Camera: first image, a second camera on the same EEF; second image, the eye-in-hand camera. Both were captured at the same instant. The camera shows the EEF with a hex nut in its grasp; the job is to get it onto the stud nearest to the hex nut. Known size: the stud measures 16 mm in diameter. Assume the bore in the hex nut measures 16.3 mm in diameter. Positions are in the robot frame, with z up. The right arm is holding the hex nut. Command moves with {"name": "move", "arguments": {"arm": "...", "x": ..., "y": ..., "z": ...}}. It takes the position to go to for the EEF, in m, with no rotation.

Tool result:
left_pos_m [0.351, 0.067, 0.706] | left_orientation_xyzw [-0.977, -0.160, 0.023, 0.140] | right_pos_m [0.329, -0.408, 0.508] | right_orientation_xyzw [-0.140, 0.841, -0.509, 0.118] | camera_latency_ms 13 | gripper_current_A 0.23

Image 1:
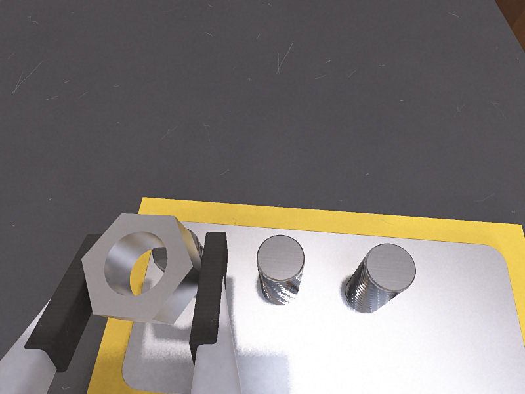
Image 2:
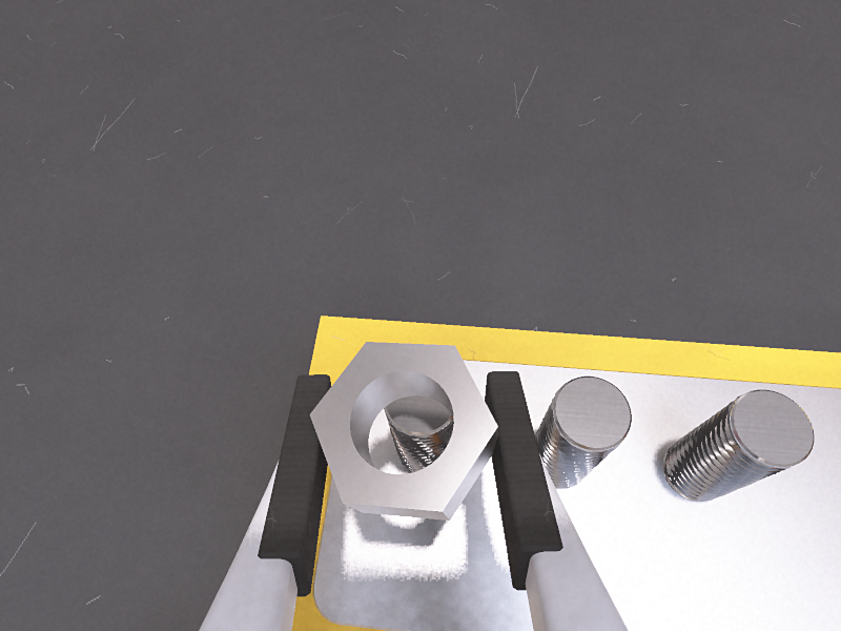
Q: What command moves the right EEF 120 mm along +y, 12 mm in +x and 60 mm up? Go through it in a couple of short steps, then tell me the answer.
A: Now at [0.329, -0.408, 0.508]
Move by [0.012, 0.120, 0.060]
x: 0.329 + 0.012 = 0.341
y: -0.408 + 0.120 = -0.288
z: 0.508 + 0.060 = 0.568
Answer: {"name": "move", "arguments": {"arm": "right", "x": 0.341, "y": -0.288, "z": 0.568}}
